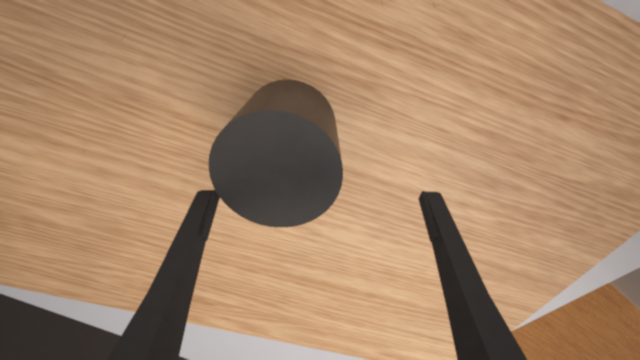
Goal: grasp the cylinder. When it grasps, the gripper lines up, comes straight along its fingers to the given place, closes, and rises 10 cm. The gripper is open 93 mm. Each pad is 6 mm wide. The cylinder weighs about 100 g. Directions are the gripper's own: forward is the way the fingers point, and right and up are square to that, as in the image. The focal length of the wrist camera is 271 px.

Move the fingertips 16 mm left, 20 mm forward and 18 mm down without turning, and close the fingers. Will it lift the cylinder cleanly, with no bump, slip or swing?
No.
